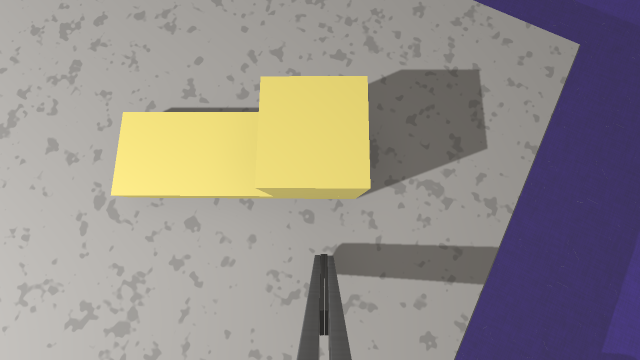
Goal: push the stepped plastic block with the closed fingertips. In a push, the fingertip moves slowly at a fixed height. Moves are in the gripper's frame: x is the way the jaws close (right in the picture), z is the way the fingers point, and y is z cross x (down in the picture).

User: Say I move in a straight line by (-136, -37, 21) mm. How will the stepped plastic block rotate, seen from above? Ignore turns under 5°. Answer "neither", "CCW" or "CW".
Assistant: neither
